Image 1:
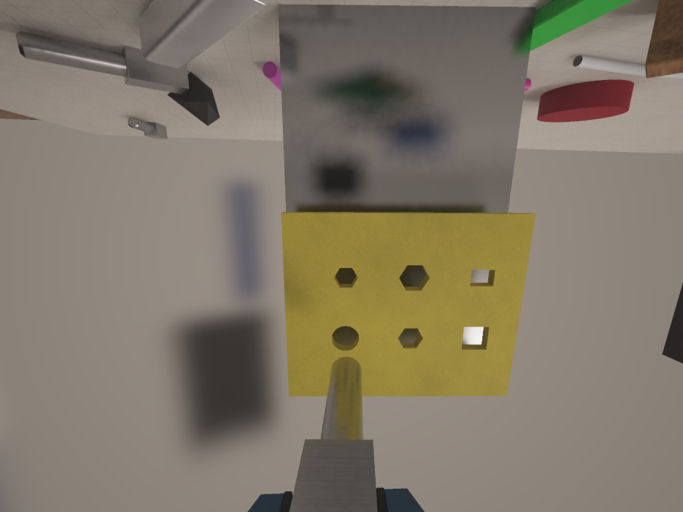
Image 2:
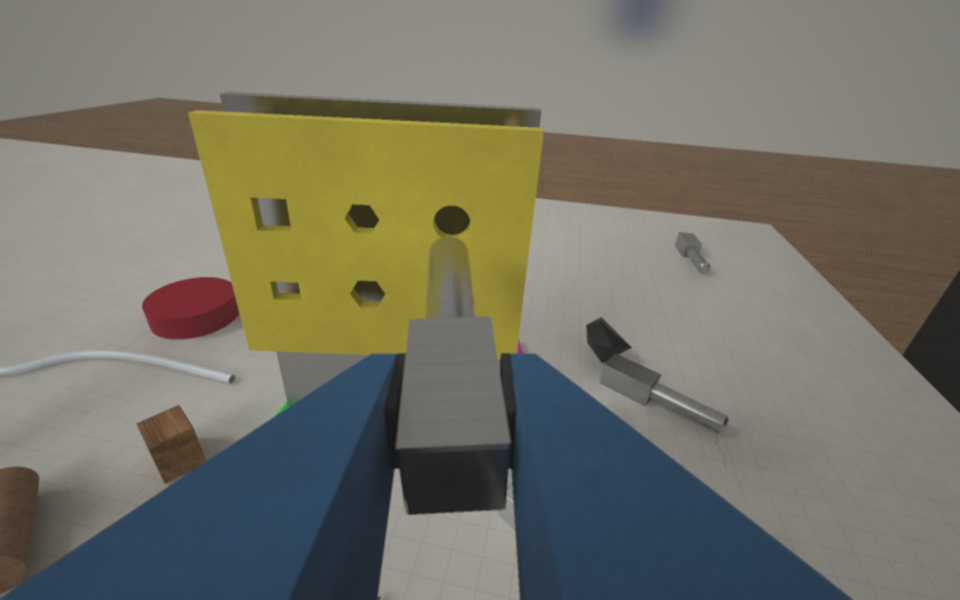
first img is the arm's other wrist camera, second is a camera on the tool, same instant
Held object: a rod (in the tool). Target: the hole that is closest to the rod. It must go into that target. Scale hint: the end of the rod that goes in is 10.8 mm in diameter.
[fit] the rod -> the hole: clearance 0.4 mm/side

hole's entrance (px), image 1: (345, 338)
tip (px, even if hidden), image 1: (346, 368)
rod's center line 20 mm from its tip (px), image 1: (344, 406)
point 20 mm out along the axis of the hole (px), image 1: (346, 366)
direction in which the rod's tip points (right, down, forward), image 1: [0.05, -0.20, 0.98]
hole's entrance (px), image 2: (451, 223)
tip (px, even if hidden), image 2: (448, 252)
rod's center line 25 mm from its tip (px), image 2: (450, 304)
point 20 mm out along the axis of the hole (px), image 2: (448, 250)
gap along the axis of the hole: 21.0 mm
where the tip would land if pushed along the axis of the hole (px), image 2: (451, 223)
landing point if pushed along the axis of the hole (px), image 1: (345, 338)
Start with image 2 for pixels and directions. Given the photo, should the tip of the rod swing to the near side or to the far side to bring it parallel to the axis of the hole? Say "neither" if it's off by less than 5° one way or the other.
neither
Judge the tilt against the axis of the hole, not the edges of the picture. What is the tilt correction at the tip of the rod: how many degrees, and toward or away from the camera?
2° away from the camera
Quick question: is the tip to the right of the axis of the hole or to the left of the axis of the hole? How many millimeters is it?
0.0 mm
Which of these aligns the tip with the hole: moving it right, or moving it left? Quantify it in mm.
0.0 mm
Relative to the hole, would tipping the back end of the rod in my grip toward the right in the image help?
No
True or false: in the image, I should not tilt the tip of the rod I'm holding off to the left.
True
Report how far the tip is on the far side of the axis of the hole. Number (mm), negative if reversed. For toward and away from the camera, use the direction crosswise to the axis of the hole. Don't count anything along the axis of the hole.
0.0
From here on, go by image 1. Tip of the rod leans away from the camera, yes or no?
Yes
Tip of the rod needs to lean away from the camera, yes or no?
No
